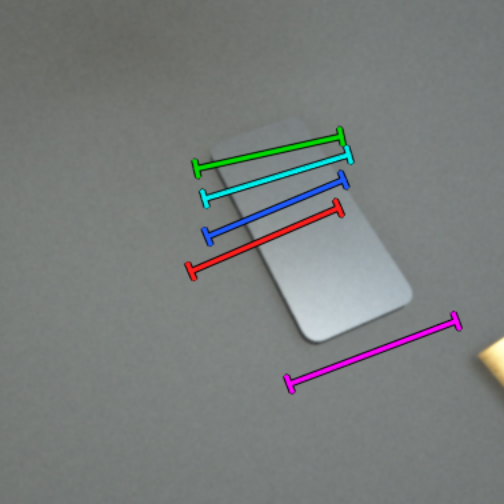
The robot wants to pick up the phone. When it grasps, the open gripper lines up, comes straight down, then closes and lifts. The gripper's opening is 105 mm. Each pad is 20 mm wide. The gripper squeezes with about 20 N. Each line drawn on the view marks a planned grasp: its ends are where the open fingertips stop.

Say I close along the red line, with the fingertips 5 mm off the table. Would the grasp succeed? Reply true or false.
false
